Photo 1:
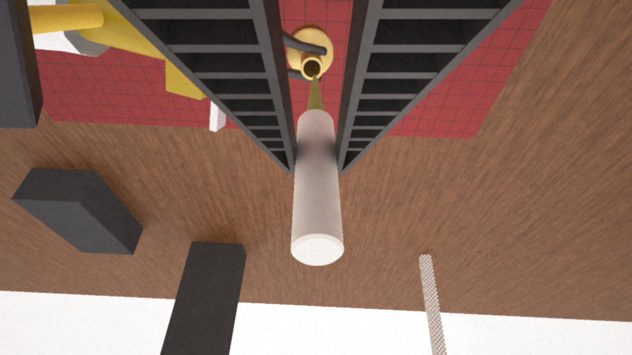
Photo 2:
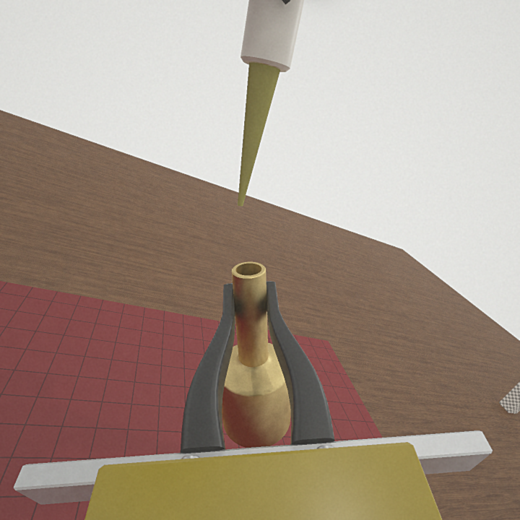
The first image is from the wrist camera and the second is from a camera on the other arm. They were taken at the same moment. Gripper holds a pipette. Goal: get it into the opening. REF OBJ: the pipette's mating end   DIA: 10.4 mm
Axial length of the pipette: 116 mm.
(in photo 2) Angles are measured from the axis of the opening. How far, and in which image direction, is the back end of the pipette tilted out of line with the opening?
13.2° to the right

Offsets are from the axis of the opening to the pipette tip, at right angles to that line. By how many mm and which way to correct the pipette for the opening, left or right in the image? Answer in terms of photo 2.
1.9 mm right
